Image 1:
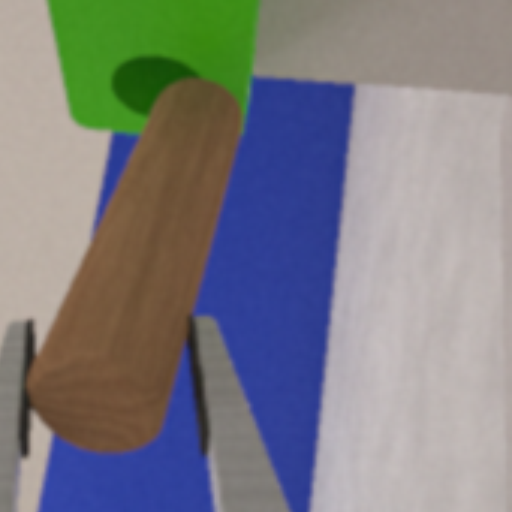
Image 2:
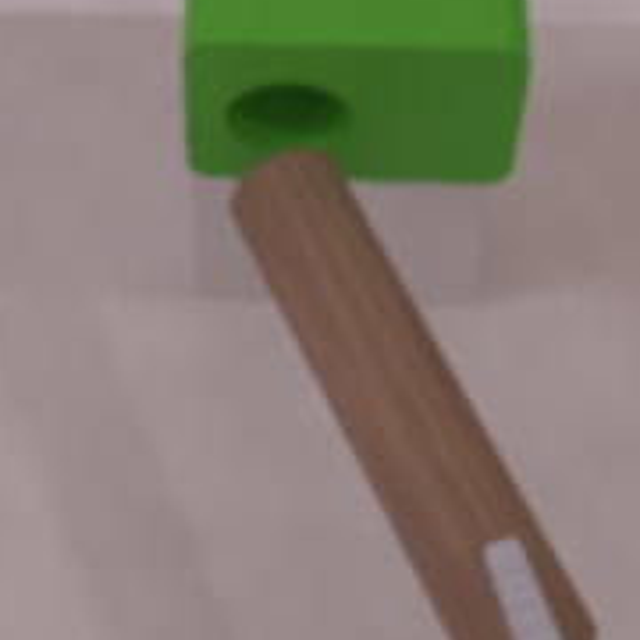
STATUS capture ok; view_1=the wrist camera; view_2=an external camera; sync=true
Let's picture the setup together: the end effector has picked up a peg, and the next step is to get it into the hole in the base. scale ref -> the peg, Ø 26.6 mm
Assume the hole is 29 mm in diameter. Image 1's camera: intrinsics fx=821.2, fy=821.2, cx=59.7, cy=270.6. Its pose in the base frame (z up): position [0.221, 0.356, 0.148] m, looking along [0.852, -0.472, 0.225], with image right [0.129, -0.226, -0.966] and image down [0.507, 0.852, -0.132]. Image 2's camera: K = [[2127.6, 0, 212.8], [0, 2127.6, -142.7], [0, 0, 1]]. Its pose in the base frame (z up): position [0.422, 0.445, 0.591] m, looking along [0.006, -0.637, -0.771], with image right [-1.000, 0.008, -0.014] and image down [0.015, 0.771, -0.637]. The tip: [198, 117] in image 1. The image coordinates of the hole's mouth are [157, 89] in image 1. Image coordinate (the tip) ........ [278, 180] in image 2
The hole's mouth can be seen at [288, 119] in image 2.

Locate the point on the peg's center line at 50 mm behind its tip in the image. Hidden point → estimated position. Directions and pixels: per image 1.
[166, 205]
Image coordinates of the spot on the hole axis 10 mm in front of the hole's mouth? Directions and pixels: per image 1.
[152, 115]
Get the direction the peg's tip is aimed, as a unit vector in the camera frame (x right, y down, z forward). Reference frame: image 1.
[0.29, -0.58, 0.76]
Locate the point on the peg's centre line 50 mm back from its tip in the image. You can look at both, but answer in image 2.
[376, 361]
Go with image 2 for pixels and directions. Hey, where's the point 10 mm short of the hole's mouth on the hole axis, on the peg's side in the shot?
[287, 157]
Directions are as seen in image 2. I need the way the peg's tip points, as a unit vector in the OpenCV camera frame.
[-0.40, -0.68, 0.61]
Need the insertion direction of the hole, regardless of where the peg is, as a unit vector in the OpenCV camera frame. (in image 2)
[0.04, -0.77, 0.64]
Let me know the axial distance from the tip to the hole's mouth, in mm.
7.9 mm
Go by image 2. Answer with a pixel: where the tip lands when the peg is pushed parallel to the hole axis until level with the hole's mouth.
[279, 150]
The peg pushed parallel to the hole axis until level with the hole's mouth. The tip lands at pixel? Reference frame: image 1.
[202, 96]
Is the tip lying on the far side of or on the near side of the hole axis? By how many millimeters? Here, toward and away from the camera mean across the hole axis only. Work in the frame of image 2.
Far side, 13.3 mm
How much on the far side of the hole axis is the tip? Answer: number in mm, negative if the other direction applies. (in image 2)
13.3
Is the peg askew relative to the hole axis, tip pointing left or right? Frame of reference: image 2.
Left
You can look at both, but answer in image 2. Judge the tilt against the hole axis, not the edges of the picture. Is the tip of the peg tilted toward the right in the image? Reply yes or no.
no
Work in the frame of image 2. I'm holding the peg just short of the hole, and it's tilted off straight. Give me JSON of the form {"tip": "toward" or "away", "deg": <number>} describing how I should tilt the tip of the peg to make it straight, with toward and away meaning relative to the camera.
{"tip": "toward", "deg": 2}
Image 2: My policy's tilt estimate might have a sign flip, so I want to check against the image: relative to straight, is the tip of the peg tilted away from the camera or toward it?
The tip is tilted away from the camera.
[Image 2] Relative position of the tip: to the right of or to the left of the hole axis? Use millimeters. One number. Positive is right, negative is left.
-2.0
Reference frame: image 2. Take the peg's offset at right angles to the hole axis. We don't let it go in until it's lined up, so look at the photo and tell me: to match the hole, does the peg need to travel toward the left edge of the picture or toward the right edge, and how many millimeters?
Toward the right edge, 2.0 mm
